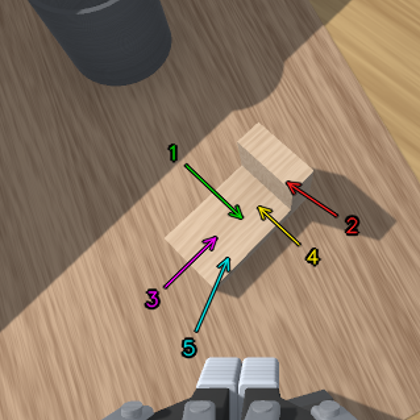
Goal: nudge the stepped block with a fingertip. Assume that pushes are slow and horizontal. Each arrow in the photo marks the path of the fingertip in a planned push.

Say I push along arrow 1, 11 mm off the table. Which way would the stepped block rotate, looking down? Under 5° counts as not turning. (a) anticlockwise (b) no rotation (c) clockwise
a
